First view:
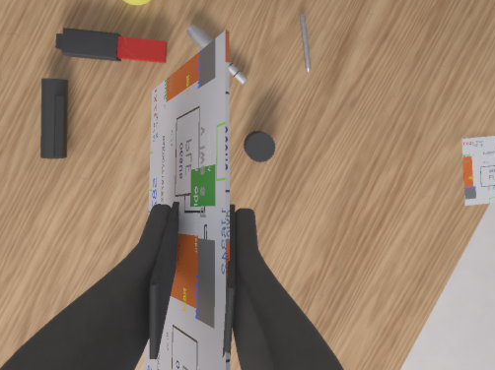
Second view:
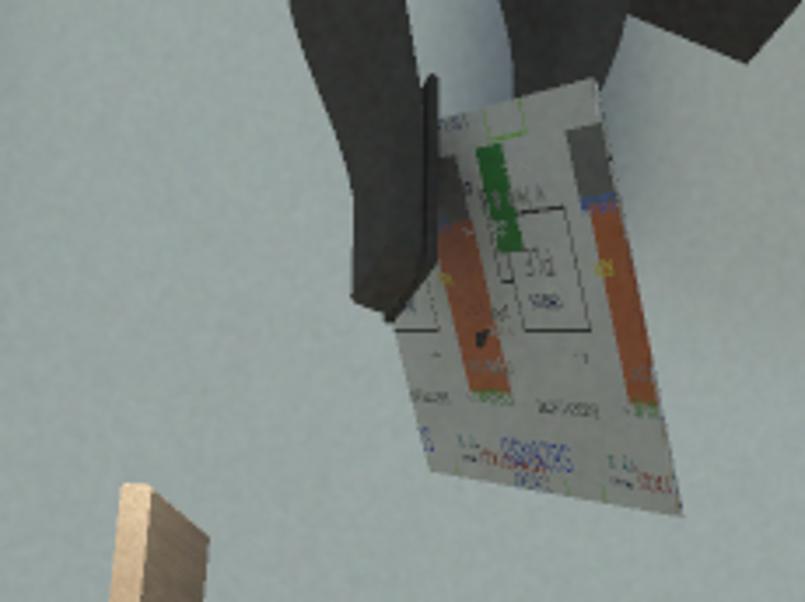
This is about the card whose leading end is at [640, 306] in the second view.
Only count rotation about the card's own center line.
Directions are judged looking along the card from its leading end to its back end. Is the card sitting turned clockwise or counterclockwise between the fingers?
Counterclockwise
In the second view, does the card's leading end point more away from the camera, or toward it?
Toward
